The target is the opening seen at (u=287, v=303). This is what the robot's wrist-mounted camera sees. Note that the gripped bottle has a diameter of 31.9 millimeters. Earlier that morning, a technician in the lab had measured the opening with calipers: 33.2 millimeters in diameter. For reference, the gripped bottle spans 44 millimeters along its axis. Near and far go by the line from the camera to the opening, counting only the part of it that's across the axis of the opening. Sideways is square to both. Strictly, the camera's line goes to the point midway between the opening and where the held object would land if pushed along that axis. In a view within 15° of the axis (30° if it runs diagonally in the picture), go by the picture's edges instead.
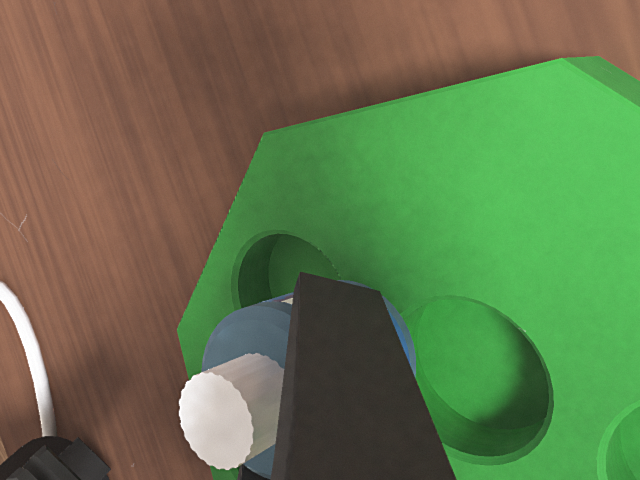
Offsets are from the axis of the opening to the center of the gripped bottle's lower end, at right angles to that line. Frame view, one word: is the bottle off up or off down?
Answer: down

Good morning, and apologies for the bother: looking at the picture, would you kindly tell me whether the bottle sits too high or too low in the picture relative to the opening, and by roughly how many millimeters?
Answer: Too low, by 16.4 mm

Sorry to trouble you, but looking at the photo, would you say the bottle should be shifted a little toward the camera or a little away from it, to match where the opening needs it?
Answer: away

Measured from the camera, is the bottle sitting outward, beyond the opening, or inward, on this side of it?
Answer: Inward

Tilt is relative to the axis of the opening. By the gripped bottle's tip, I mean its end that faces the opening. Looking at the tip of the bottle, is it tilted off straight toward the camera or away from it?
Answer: Away

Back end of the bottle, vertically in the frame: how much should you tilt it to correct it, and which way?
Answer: 4.6°, down

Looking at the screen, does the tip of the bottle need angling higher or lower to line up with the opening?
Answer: Higher
